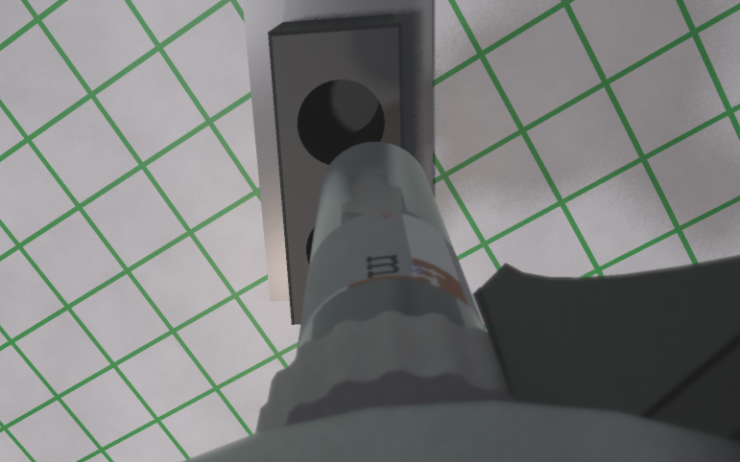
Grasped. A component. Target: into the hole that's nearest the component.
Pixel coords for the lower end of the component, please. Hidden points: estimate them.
(373, 194)
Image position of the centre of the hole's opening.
(340, 123)
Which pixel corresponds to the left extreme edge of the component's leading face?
(325, 193)
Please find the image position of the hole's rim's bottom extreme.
(339, 166)
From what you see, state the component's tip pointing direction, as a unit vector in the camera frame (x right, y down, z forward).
[0.08, -0.35, 0.93]
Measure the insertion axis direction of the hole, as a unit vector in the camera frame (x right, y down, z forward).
[0.08, -0.35, 0.93]
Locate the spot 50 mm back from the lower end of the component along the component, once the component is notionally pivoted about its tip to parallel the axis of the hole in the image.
(382, 269)
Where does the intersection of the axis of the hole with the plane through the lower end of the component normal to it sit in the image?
(338, 166)
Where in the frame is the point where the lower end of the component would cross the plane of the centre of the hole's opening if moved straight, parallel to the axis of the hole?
(368, 145)
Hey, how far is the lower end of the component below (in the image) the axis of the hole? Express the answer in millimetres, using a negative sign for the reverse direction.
6.9
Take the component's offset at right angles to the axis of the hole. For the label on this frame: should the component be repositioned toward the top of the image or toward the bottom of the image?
Top
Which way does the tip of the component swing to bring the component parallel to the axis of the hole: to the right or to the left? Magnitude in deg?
0°
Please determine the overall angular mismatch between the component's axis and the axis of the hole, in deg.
0°
